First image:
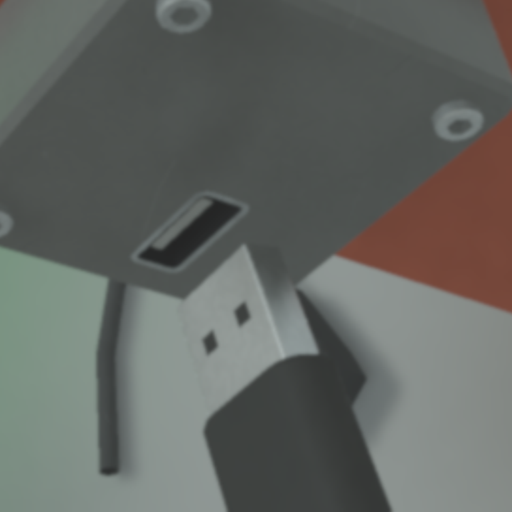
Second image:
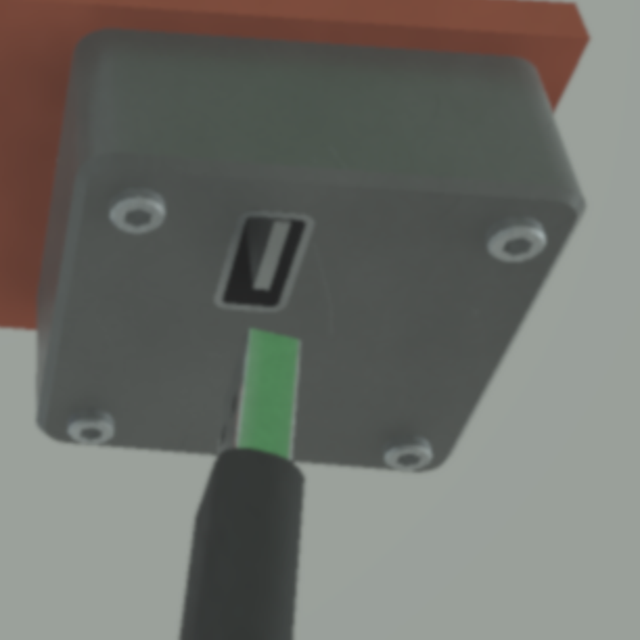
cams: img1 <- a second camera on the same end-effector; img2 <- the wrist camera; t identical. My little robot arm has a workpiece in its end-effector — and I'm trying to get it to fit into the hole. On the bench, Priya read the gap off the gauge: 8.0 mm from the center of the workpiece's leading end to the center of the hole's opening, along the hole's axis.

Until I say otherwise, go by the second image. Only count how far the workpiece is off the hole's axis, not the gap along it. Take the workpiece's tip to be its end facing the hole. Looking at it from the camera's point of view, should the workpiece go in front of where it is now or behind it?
front
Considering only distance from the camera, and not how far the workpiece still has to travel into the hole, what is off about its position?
It is too far from the camera
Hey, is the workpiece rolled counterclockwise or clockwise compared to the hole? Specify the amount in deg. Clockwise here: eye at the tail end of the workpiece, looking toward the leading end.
0 degrees
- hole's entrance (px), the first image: [188, 232]
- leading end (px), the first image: [226, 276]
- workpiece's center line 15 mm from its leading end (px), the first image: [276, 424]
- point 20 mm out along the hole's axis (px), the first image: [212, 415]
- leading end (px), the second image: [261, 369]
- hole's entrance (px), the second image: [262, 262]
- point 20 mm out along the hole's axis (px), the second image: [291, 466]
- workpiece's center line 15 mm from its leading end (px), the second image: [244, 528]
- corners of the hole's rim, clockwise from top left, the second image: [246, 214], [307, 219], [277, 307], [220, 303]
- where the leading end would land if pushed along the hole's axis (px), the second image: [251, 295]
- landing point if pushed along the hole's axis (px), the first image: [215, 209]
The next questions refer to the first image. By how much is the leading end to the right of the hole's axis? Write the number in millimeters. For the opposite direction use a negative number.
3.1
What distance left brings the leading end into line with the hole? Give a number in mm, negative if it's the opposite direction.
3.1
